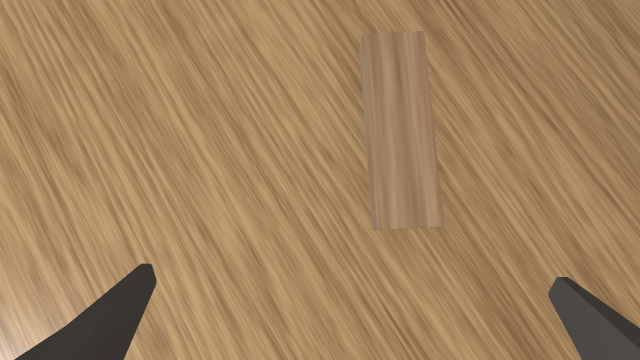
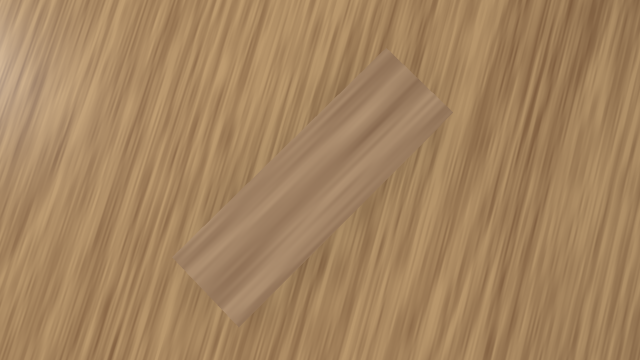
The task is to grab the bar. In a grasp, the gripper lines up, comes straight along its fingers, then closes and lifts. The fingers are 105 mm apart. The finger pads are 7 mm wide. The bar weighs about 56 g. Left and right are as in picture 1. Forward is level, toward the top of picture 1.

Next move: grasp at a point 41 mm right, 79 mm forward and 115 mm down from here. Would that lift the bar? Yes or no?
Yes
